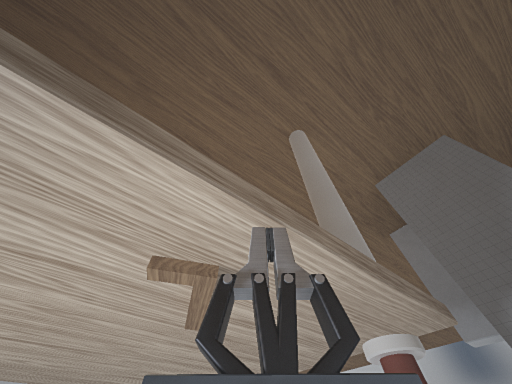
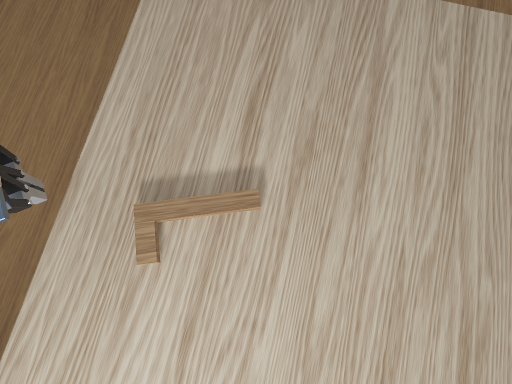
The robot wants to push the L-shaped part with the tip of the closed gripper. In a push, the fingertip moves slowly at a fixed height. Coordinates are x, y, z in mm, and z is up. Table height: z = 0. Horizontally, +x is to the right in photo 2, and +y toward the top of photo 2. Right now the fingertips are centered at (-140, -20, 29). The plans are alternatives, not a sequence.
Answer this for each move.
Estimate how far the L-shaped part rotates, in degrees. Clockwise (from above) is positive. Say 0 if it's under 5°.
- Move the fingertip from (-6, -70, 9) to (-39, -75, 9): 8
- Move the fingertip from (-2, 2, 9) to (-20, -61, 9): -28
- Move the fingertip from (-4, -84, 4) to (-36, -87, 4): 12
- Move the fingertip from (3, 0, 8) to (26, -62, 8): 37
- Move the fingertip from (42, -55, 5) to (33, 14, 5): -43
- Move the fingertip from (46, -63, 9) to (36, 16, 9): -43
